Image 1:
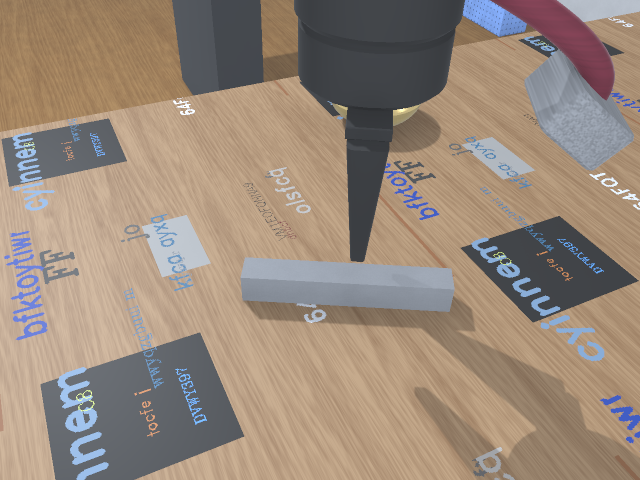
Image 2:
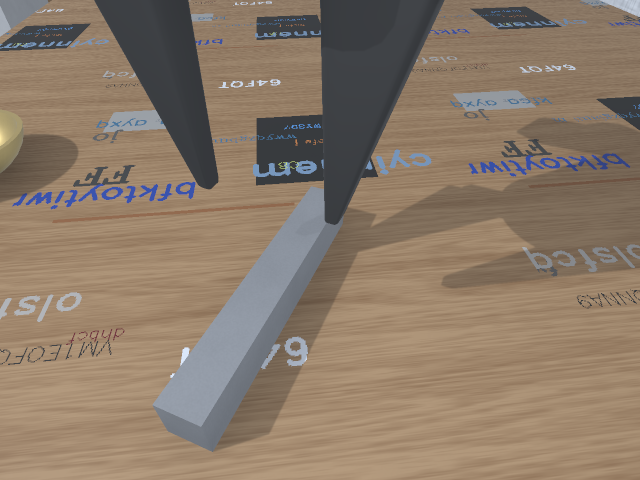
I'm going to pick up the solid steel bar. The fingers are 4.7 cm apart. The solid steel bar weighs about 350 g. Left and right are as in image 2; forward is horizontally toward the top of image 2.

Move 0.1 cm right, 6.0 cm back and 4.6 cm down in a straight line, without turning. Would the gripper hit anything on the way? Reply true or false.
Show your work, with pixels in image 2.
Path of the gripper's tip: [268, 200] to [267, 421]
Height above the table: 5.4 cm to 0.8 cm
After 5.8 cm, a finger hits the solid steel bar at [213, 334].
Answer: true
